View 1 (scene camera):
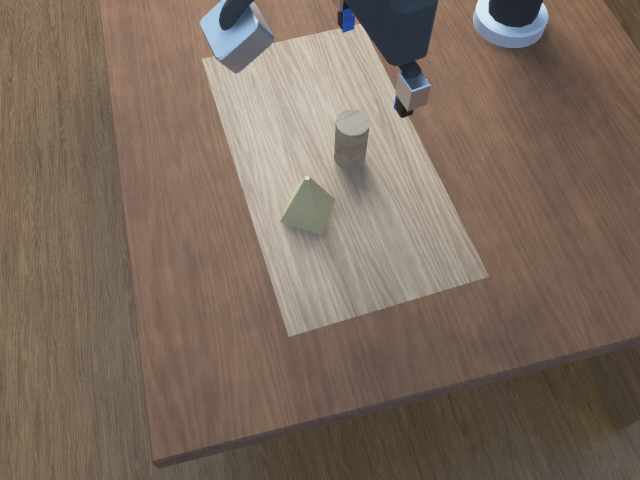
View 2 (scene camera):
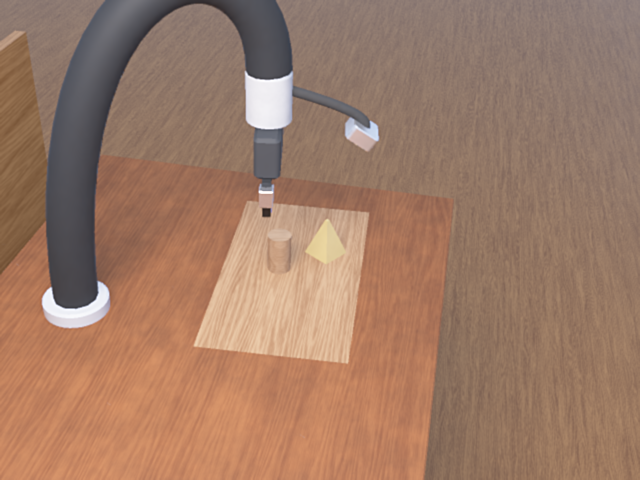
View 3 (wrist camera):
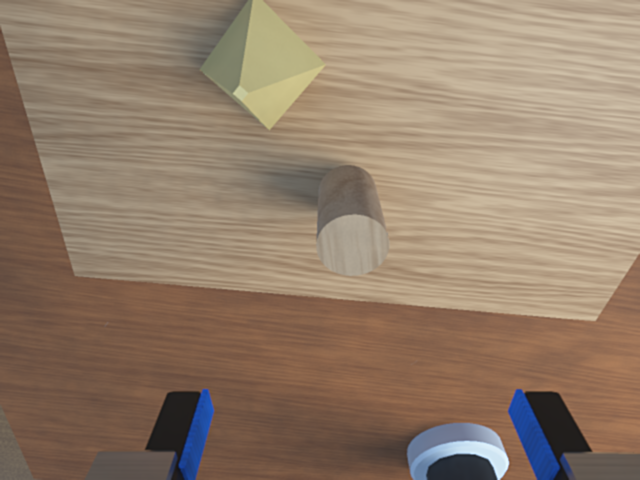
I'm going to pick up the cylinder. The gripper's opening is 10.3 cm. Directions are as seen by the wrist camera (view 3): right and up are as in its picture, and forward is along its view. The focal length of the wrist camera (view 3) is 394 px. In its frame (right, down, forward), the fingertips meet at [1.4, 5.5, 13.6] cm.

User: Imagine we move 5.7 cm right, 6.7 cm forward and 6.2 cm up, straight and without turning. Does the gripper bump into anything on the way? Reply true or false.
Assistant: true

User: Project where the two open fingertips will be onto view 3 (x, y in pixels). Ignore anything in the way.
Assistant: [357, 227] and [559, 225]
